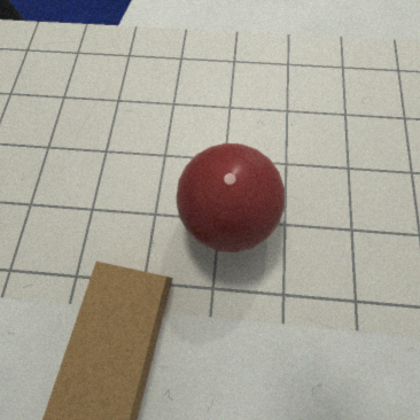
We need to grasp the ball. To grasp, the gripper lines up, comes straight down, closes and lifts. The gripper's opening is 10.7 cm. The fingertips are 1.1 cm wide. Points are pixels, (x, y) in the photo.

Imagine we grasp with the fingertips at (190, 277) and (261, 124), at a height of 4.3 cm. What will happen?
It's held firmly, and lifts cleanly.
